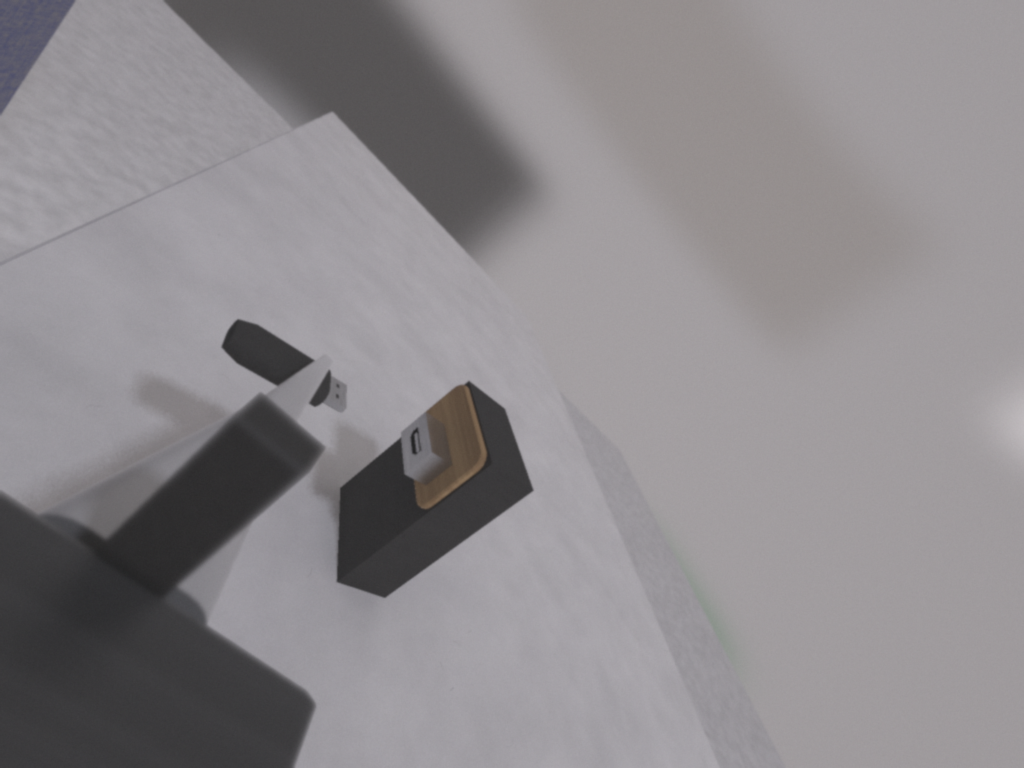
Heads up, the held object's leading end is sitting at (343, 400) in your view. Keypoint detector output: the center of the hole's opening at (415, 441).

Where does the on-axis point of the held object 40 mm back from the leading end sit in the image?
(244, 341)

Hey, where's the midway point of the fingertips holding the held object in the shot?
(309, 376)

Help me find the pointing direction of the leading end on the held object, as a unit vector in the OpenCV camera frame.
[0.62, 0.51, 0.60]

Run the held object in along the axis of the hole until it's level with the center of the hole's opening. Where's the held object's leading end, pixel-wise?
(414, 443)

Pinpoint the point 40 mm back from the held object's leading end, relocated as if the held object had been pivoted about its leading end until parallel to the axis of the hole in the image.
(244, 341)

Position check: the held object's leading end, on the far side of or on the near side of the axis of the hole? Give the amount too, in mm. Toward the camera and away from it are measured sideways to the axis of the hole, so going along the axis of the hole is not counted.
0 mm
